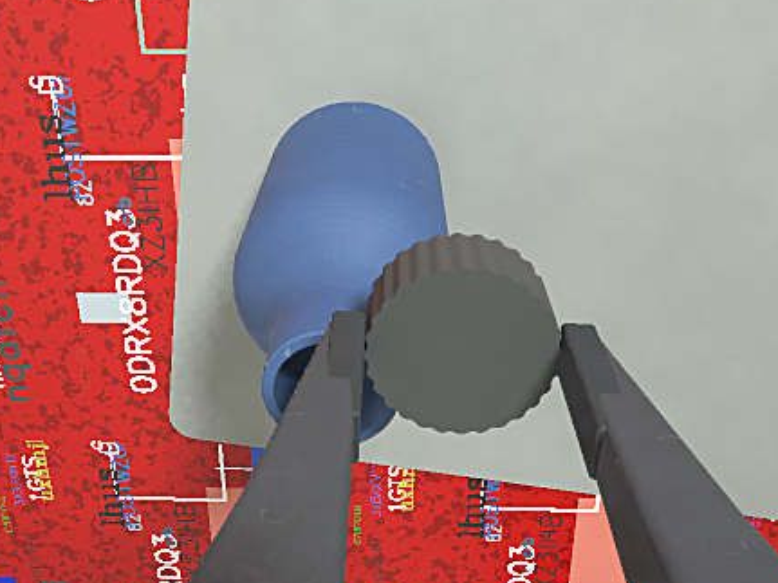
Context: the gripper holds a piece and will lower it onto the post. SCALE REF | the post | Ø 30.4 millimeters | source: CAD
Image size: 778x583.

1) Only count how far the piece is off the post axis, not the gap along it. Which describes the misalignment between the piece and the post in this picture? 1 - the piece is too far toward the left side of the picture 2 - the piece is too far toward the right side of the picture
2
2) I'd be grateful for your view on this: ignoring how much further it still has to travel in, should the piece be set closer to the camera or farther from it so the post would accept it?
farther
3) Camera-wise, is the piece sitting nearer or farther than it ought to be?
nearer
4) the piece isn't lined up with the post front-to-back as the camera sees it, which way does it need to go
back, away from the camera
